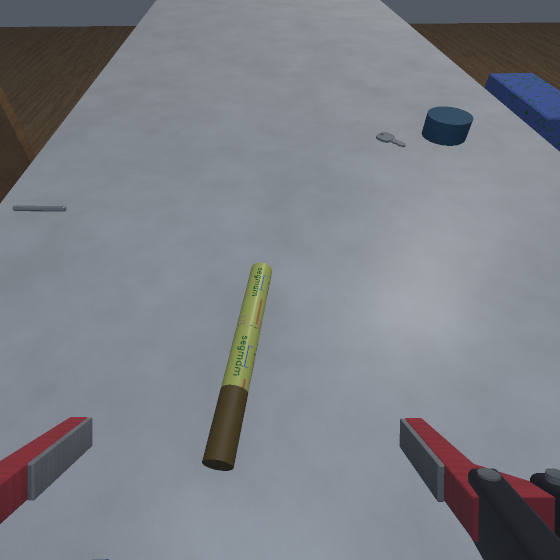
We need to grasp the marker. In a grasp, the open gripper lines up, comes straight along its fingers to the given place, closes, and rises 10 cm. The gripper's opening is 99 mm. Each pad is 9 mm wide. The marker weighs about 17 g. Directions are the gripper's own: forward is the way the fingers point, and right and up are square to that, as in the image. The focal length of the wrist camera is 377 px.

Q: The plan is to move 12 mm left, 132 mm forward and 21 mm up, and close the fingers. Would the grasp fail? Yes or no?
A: No

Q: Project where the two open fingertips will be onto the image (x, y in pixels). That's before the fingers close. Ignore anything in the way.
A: (172, 316) and (319, 317)
